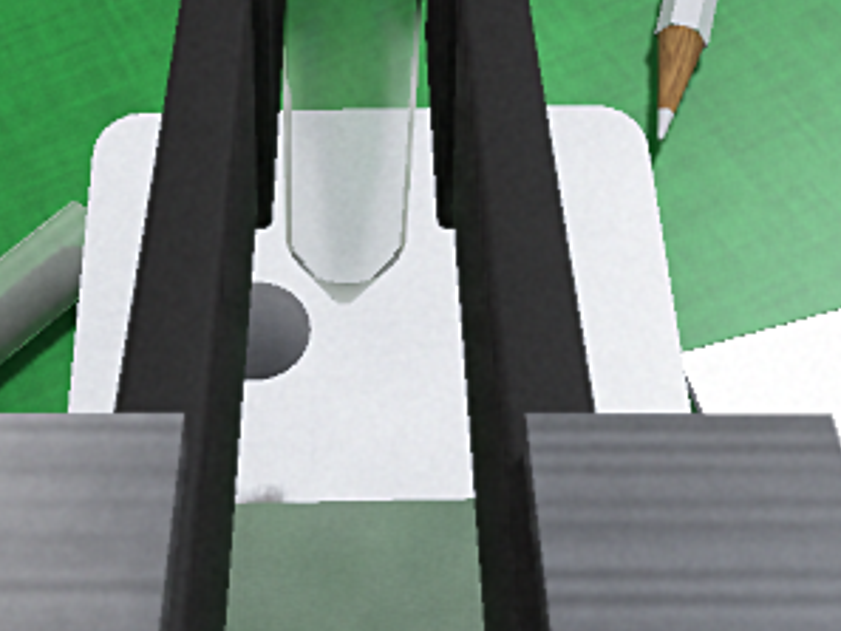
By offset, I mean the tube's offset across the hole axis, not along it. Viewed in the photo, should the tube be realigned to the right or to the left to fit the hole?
Left
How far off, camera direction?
9.1 mm too close to the camera.
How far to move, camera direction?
9.1 mm away from the camera.
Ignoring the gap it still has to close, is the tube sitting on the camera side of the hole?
Yes
